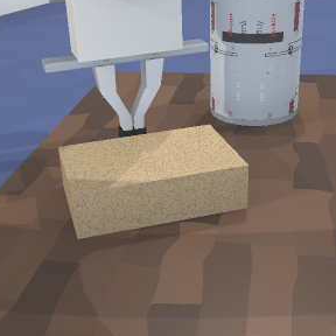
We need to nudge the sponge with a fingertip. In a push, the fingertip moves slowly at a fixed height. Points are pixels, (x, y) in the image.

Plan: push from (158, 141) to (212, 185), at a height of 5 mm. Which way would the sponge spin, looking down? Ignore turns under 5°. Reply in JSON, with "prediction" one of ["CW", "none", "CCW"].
{"prediction": "CW"}
